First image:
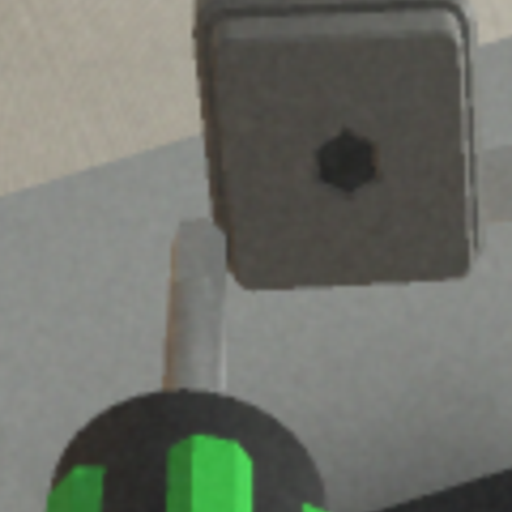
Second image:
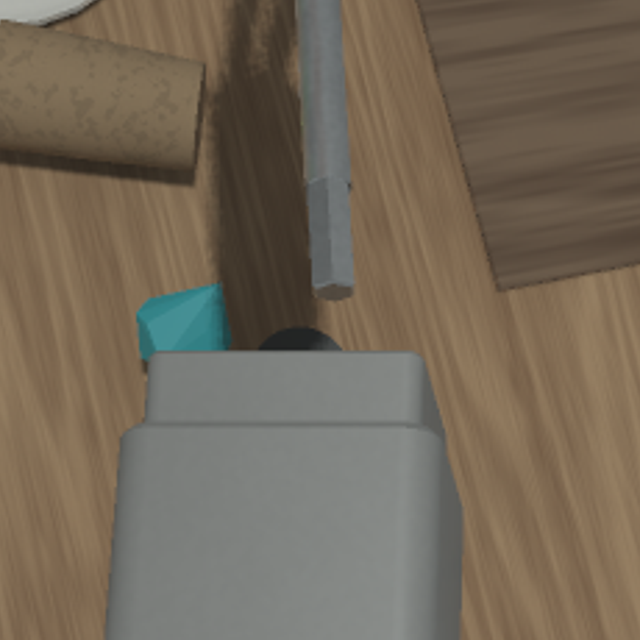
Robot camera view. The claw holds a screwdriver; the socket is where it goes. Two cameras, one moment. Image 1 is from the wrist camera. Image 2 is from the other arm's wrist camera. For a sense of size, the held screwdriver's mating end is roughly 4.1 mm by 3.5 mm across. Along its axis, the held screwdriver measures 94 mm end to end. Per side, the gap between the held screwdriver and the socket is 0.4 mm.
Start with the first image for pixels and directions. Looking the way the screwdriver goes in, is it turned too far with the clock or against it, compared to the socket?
With it

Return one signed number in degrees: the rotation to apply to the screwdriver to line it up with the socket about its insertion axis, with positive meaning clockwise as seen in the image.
-23.5

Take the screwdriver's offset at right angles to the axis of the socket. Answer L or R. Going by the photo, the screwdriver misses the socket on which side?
L

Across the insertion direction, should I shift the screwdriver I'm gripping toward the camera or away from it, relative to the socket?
I should shift it toward the camera.

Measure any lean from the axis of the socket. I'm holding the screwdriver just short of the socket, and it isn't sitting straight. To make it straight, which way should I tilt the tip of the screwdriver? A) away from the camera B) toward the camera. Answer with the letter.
A
